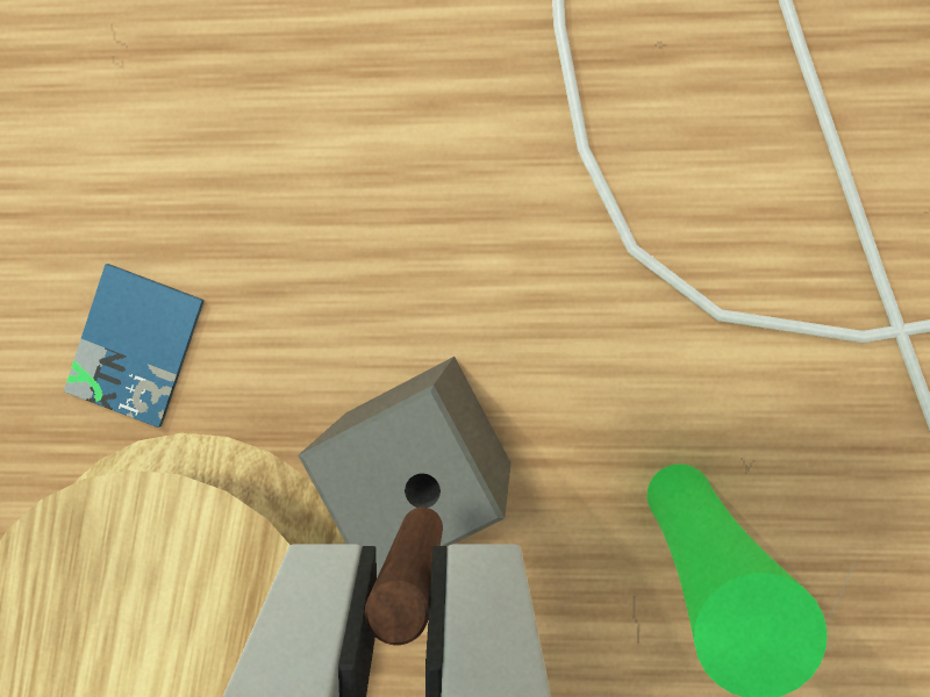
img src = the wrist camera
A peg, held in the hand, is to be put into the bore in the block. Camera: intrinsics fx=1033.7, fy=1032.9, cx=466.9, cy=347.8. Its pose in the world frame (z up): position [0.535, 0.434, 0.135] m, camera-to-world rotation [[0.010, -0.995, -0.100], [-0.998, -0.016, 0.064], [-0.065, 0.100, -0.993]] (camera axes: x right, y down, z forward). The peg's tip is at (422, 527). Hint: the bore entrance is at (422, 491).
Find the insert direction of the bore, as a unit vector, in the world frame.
[0.00, 0.00, -1.00]

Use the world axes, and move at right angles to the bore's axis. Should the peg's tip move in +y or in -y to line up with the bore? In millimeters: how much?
+y, 3.5 mm

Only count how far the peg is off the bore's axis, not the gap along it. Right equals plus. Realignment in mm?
-3.5 mm

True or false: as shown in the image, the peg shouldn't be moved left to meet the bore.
False

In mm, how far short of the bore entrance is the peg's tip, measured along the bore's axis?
Unclear when looking along the axis: roughly 17 to 37 mm. A look from the side would settle it.
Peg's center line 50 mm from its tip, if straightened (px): (370, 657)
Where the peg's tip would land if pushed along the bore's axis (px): (441, 479)

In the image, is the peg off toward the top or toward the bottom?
Top

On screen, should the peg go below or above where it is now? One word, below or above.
below

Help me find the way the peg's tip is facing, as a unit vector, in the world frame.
[-0.13, 0.06, -0.99]
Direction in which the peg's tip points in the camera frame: [0.00, 0.03, 1.00]

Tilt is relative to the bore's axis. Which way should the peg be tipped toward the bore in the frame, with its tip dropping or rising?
rising

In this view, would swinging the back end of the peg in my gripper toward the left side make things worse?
No

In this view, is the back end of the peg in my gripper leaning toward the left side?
No
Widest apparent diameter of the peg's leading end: 41 px
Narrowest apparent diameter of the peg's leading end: 41 px
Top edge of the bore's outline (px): (422, 473)
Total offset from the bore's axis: 4.1 mm
